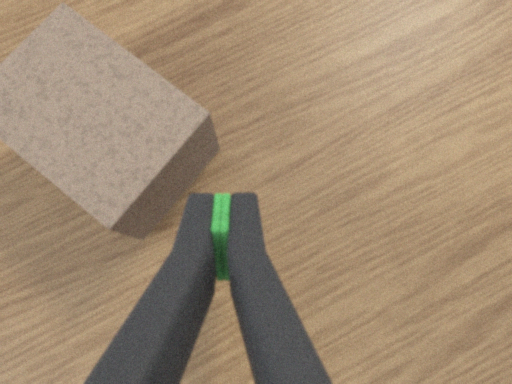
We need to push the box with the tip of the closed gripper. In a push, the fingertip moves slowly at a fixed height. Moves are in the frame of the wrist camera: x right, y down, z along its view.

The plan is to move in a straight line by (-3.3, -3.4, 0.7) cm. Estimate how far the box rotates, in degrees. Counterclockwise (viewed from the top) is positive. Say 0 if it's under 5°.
8

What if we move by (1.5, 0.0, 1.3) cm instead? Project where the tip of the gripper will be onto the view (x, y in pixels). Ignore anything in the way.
(267, 216)

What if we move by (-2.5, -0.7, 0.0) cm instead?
(150, 197)
